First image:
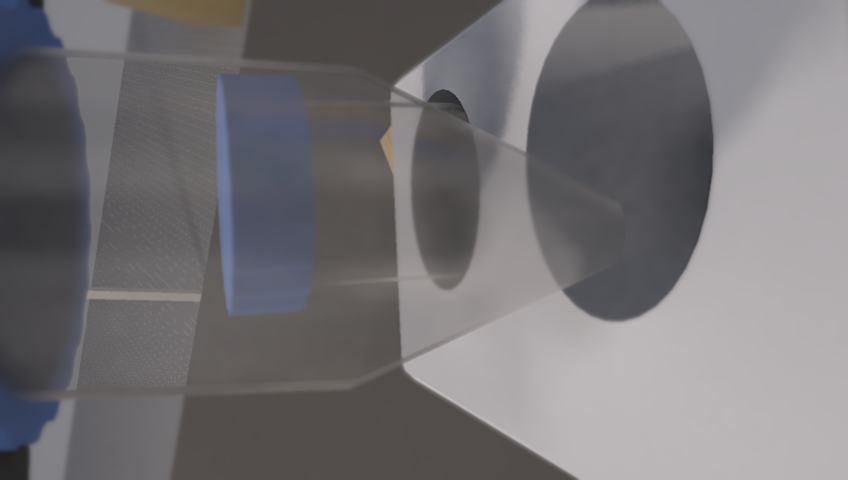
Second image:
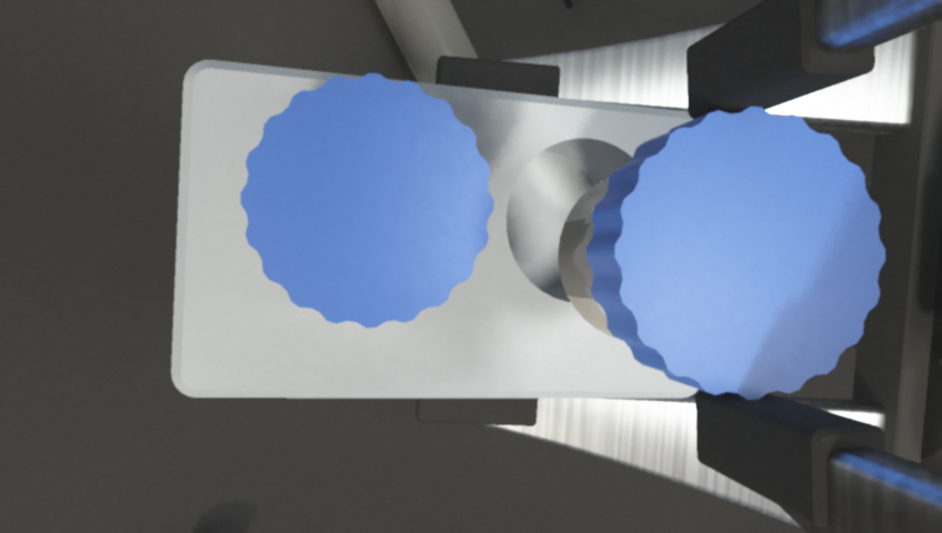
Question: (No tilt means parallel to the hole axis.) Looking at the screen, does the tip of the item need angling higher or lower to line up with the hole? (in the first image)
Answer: Higher

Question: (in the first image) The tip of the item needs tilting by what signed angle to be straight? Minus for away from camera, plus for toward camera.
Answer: -5.6°

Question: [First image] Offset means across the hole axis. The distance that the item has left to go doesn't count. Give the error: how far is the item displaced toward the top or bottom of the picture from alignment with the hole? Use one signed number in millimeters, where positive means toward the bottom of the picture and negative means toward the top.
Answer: +6.3 mm

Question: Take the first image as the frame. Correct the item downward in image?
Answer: No

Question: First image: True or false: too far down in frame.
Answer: True

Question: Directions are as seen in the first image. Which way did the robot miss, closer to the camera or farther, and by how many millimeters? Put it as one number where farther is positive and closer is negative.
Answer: -1.7 mm

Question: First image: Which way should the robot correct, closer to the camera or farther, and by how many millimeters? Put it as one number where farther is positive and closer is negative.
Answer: +1.7 mm

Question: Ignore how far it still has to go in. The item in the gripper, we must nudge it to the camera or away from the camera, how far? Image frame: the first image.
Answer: Away from the camera, 1.7 mm.
